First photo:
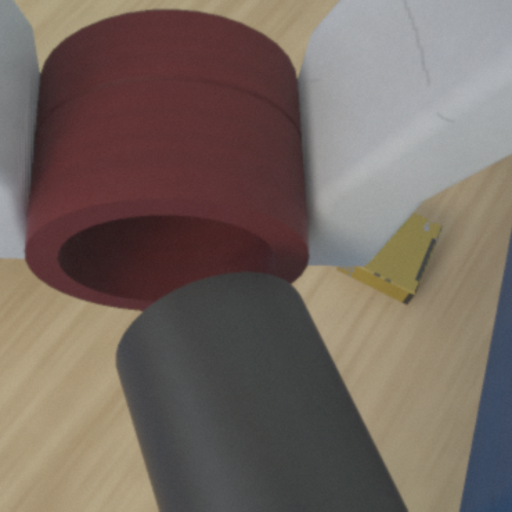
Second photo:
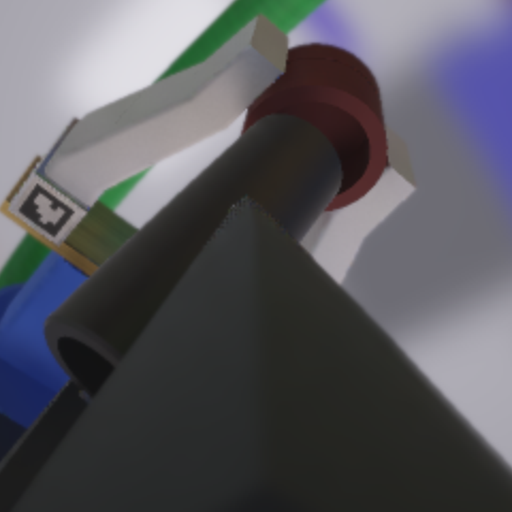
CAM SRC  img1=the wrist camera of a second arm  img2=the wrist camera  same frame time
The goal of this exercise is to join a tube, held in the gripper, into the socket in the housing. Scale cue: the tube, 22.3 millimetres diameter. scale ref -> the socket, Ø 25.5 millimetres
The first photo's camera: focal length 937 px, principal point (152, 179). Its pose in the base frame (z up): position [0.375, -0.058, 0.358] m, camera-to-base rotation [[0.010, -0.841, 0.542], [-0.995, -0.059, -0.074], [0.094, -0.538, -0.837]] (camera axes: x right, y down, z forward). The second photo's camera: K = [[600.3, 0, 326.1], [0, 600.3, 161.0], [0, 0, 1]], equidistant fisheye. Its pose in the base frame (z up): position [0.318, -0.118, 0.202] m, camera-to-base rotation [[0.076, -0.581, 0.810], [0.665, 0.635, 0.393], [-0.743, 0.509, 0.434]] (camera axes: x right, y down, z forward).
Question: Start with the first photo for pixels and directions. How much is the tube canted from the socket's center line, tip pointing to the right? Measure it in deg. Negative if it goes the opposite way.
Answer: -17

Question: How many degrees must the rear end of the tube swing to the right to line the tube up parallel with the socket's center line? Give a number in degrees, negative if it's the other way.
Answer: -17

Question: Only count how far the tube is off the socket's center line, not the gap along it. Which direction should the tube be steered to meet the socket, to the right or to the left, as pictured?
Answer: It should be steered to the left.

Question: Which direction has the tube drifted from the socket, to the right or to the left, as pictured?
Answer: It has drifted to the right.

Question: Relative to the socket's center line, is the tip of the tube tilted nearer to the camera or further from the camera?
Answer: Further

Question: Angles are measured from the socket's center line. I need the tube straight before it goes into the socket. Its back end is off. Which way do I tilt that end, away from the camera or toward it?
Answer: Away from the camera.

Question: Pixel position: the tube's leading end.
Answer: (211, 339)

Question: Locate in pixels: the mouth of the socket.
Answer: (166, 262)

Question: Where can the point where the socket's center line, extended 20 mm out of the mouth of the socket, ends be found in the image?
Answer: (164, 435)

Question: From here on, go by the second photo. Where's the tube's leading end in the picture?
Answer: (292, 162)

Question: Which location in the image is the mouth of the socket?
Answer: (312, 152)

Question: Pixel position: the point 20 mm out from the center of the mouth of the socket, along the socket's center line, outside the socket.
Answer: (309, 207)

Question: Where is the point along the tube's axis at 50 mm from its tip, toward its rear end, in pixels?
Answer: (140, 329)

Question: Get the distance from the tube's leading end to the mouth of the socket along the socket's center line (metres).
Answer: 0.009 m

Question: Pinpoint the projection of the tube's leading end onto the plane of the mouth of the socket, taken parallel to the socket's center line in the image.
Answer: (295, 139)

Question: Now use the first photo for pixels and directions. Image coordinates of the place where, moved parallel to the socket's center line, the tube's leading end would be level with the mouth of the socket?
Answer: (210, 263)
